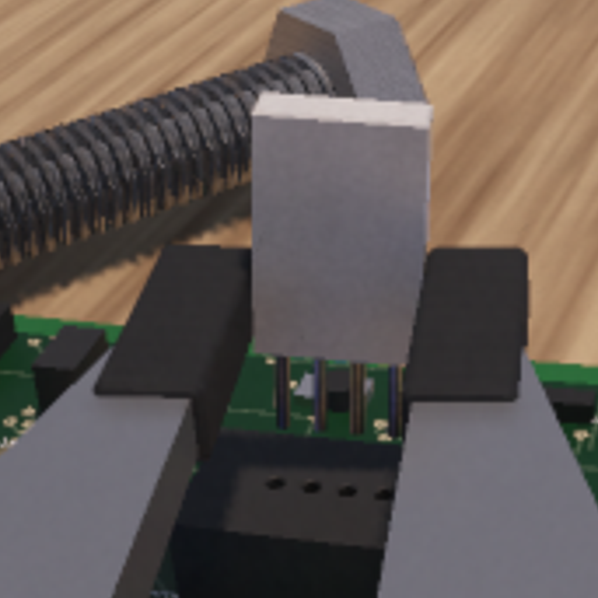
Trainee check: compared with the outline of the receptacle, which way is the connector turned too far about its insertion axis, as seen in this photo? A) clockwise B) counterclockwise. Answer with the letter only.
B

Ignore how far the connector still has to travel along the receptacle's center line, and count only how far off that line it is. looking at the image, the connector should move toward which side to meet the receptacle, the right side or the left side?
the left side

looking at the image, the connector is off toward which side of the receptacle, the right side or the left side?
the right side

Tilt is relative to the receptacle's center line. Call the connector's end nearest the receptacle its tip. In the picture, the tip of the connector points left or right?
left

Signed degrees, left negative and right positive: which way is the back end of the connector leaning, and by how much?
+4.8°

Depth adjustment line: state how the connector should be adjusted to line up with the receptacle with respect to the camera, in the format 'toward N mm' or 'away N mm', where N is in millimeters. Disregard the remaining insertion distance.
toward 4.0 mm

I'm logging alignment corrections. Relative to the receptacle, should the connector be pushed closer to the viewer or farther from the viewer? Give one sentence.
It should be pushed closer to the viewer.
